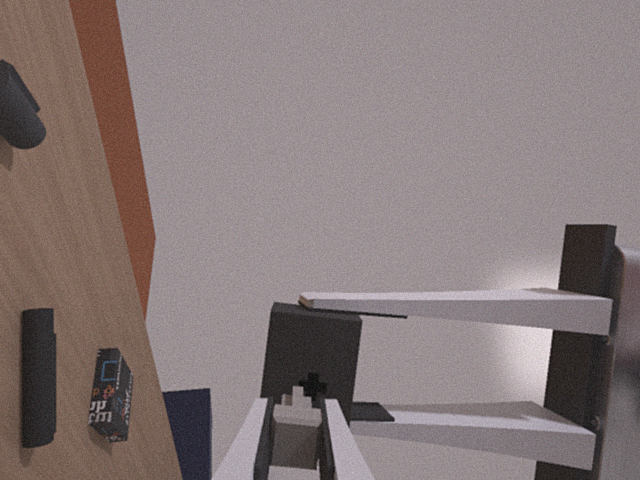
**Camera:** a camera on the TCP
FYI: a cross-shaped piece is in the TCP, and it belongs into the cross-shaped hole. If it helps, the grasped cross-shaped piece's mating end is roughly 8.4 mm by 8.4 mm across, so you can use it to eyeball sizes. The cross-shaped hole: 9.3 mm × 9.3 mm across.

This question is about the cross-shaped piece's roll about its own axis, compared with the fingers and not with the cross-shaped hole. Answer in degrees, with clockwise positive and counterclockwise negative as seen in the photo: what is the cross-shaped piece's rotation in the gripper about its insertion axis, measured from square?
+5°
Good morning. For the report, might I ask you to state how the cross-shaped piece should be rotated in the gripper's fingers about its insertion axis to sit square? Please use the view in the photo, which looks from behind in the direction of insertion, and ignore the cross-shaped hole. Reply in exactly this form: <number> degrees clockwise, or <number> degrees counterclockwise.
5 degrees counterclockwise
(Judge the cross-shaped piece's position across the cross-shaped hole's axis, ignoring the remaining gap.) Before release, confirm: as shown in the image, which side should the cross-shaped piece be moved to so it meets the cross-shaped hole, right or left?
Right
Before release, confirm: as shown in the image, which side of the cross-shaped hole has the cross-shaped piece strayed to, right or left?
Left
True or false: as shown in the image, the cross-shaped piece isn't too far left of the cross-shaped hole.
False
